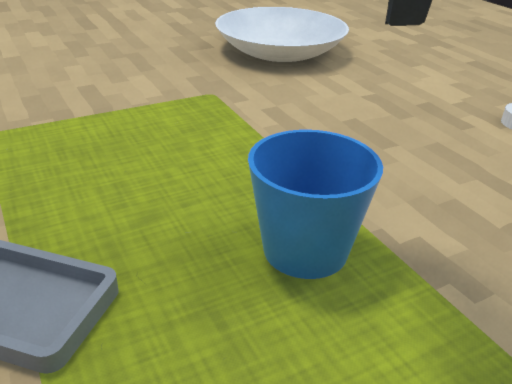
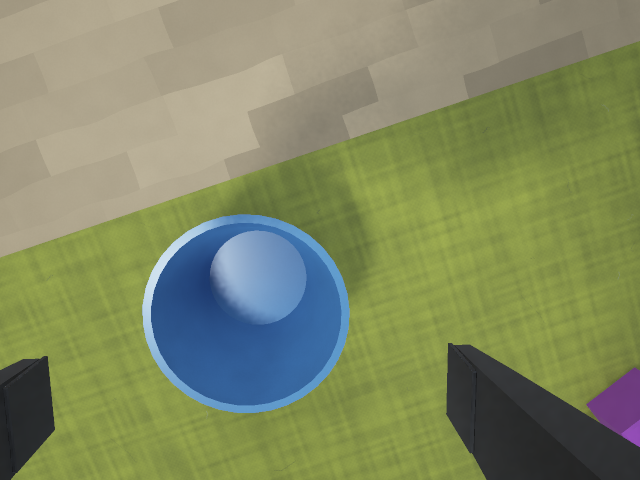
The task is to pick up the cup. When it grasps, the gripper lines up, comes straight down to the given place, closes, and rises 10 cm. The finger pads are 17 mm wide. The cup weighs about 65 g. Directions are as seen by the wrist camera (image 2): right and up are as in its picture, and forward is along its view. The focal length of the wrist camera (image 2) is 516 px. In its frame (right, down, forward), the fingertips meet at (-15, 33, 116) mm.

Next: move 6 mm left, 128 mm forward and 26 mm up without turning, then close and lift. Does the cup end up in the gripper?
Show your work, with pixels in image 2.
Open fingertips: (181, 255) and (367, 251)
Their height above the table: 49 mm
Way in: a finger hits the cup at (166, 259).
Answer: No.

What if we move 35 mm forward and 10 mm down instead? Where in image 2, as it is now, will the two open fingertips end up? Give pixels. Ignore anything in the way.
(114, 391) and (417, 380)

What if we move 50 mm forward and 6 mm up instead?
(134, 327) and (408, 319)
